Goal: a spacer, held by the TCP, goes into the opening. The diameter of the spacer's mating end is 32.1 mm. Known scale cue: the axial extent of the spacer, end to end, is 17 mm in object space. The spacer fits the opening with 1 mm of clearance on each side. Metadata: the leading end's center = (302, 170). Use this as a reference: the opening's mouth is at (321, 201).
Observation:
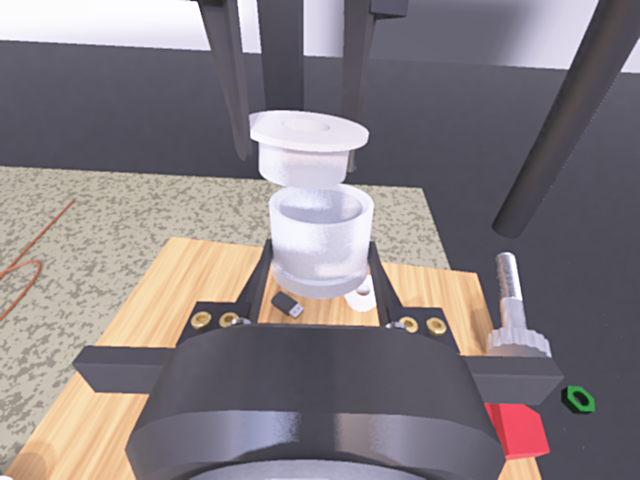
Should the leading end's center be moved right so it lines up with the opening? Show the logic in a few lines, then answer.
Leading end at (302, 170), opening at (321, 201)
Gap along the axis ≈ 13.0 mm
Pushed straight in, it lands at (303, 202)
Its miss has a component of 17.9 px left
Scale that way ≈ 2.49 px/mm
Offset = 17.9 / 2.49 = 7.2 mm
So: yes

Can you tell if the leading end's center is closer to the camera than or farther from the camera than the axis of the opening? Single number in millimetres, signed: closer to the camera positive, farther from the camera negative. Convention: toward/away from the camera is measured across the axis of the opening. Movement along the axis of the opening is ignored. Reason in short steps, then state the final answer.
Leading end at (302, 170), opening at (321, 201)
Gap along the axis ≈ 13.0 mm
Pushed straight in, it lands at (303, 202)
Its miss has a component of 1.0 px closer to the camera
Scale that way ≈ 1.07 px/mm
Offset = 1.0 / 1.07 = 0.9 mm
So: 0.9

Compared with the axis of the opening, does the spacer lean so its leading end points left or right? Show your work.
Leading end at (302, 170)
10 mm back along its center line: (304, 144)
If it were straight, that would be at (302, 143)
The difference has a component of 2.4 px right
At about 2.8 px/mm, that's 2.4 / 2.8 = 0.9 mm
Its rear end leans asin(0.9 / 10) = 5° that way, so its leading end points left
So: left

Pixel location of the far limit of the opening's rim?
(320, 185)

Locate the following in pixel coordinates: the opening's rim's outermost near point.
(322, 221)

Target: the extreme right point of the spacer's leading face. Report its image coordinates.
(344, 174)

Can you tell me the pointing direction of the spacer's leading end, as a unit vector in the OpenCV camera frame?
[-0.10, 0.82, 0.56]

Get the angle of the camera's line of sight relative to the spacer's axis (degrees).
69

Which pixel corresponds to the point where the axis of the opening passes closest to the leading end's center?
(321, 170)
